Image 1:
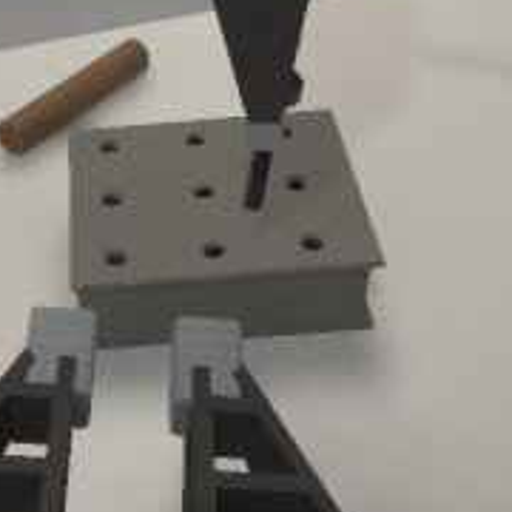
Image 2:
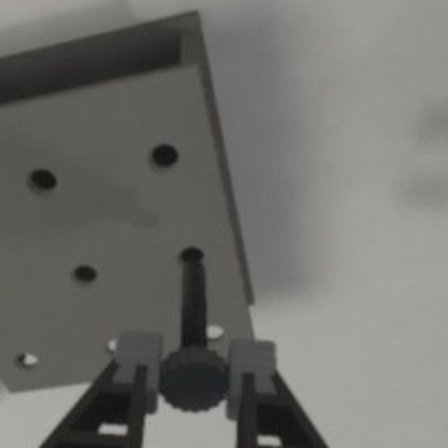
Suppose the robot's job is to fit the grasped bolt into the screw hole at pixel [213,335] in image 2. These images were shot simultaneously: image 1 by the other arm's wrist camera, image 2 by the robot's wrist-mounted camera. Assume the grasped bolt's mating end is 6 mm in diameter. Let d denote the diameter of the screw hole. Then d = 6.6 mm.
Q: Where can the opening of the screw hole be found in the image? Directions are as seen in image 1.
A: [115, 257]

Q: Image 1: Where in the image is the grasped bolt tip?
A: [252, 205]

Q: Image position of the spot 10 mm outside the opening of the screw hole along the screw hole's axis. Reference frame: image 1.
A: [113, 232]

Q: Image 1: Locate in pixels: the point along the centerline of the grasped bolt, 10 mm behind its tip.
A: [257, 178]

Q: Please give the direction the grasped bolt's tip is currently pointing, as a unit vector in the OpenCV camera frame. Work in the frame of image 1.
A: [-0.05, 0.65, 0.76]

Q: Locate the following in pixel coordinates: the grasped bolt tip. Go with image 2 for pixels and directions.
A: [193, 269]

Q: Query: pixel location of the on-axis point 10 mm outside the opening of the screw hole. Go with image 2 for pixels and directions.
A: [213, 359]

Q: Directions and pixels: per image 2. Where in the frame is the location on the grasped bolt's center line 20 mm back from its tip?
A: [193, 319]

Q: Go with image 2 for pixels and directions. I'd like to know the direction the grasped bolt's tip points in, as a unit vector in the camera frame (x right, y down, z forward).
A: [0.01, -0.70, 0.72]

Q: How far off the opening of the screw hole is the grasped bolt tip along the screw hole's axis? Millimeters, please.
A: 18.1 mm

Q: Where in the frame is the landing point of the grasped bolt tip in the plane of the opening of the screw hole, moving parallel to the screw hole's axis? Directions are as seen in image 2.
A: [194, 224]

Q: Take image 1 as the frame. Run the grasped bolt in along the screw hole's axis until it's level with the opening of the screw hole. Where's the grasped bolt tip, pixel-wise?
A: [250, 252]

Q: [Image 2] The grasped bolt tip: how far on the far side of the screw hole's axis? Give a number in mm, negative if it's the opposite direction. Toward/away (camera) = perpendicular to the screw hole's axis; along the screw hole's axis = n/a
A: -42.3

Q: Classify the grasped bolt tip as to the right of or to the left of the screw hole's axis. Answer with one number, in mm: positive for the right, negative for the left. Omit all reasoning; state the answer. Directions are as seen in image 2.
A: -5.3

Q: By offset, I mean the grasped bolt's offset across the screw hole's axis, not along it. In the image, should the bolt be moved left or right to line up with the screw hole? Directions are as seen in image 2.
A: Right

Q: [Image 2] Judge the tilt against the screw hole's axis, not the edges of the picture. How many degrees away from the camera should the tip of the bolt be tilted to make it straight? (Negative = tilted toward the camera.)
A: -7°

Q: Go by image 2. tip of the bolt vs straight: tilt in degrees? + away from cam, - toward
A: +7°

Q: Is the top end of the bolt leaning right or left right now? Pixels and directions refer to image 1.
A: Right

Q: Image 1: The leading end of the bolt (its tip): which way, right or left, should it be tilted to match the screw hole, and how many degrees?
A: Right, 7°

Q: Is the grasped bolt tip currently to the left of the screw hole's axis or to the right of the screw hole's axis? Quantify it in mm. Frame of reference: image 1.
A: 42.6 mm right

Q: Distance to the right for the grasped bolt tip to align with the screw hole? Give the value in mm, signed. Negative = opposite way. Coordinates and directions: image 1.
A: -42.6

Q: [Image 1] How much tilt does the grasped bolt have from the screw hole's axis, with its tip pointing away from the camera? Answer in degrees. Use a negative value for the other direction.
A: 1
